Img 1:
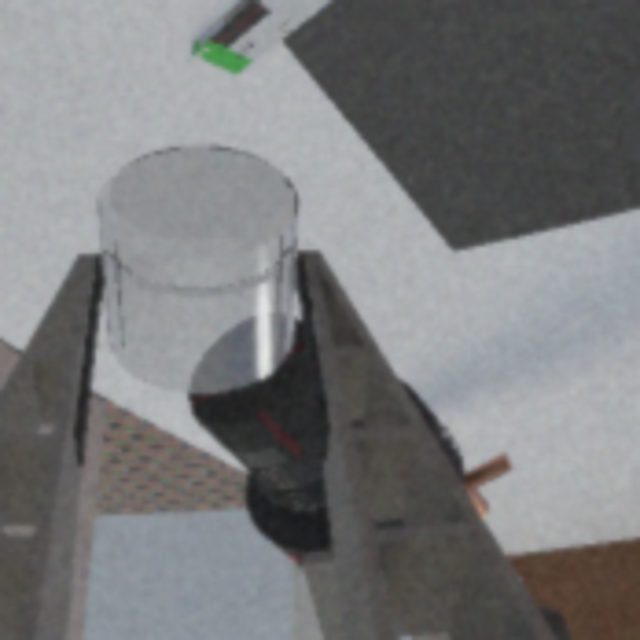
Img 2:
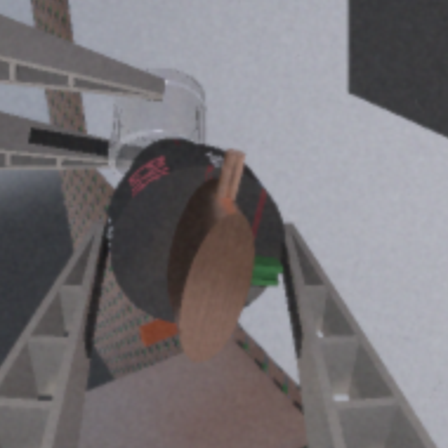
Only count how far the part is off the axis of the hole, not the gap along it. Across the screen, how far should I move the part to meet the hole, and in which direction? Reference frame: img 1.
7 mm to the left
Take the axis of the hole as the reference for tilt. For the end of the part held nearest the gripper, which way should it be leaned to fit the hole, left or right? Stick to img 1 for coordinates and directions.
left
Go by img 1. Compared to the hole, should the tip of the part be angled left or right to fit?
Right.
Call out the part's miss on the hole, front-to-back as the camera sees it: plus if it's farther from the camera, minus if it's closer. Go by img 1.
+3 mm
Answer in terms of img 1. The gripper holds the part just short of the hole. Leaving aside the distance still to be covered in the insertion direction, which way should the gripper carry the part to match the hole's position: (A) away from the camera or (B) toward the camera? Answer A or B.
B
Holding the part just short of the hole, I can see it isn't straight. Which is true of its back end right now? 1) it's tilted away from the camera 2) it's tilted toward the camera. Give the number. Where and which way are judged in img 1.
1
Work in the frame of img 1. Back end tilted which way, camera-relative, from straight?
Away from the camera.
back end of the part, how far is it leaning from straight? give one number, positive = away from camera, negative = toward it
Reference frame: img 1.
+3°
